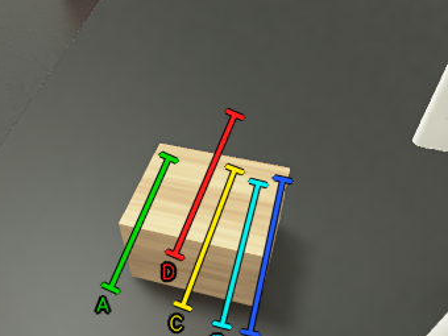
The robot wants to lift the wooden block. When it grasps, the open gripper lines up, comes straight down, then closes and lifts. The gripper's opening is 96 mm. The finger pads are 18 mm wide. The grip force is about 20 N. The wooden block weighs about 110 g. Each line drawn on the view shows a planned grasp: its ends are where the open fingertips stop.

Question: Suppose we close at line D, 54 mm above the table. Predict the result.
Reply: The fingers miss it, and close on air.
